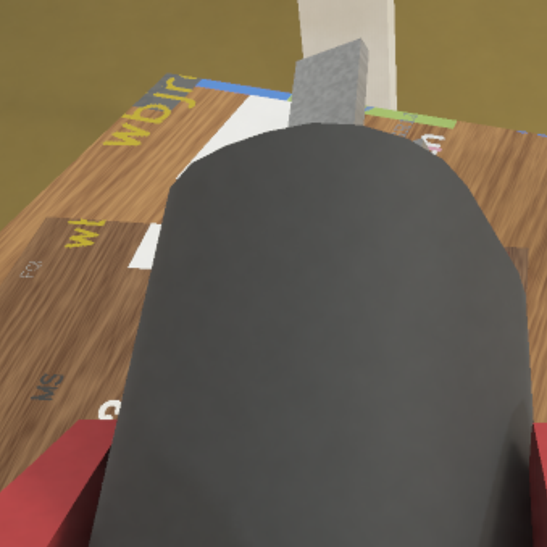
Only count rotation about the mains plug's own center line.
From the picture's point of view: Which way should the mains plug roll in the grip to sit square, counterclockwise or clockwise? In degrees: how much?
24 degrees clockwise
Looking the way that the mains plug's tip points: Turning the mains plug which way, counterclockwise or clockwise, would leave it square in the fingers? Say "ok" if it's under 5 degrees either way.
clockwise
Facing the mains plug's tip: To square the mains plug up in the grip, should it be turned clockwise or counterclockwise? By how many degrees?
24 degrees counterclockwise
